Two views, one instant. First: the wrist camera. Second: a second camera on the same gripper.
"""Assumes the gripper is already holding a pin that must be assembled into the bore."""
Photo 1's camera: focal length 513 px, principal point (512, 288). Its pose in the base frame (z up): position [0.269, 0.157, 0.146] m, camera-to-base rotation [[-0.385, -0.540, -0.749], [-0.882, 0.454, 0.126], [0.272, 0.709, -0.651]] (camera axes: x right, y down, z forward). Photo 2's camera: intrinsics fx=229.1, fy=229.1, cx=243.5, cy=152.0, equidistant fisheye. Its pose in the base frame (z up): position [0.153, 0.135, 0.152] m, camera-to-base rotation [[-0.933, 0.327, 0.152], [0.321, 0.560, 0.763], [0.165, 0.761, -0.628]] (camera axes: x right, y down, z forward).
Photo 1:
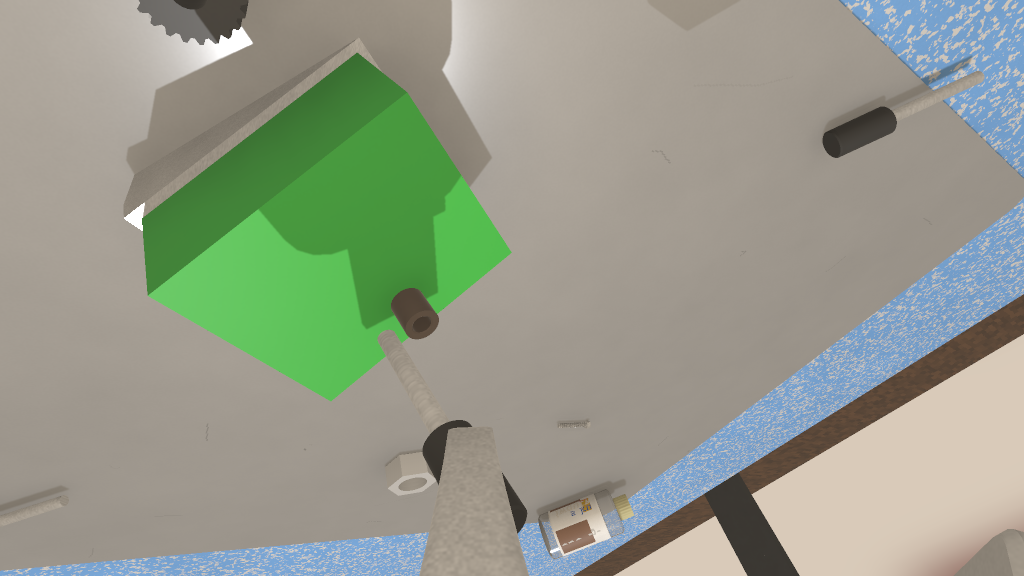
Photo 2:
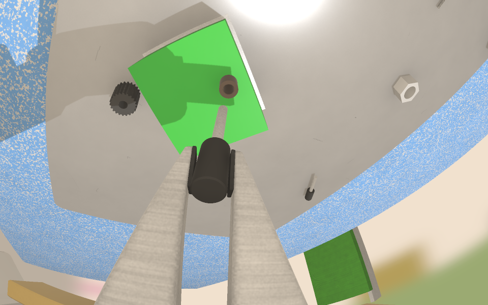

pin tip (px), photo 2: (223, 109)
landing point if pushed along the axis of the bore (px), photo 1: (384, 333)

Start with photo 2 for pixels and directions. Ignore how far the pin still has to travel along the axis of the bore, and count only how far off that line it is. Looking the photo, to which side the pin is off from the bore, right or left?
Left

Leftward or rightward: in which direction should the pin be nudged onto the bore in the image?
Rightward
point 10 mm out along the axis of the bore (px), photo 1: (437, 347)

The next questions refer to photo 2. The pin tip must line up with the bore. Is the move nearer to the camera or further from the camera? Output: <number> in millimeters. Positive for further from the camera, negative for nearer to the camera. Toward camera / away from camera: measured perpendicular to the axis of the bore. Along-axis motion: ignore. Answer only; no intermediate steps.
-10
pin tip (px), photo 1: (386, 337)
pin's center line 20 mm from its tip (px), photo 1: (415, 386)
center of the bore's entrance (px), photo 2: (228, 89)
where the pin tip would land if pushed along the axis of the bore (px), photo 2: (223, 108)
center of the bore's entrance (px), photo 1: (422, 325)
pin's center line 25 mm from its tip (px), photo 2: (218, 133)

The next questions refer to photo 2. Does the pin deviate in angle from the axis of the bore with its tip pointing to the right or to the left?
right

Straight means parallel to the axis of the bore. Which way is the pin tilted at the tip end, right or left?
Right
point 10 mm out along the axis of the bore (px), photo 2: (228, 96)

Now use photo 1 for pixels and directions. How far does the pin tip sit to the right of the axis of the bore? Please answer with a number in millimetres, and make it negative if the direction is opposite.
-10

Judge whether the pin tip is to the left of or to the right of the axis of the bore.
left
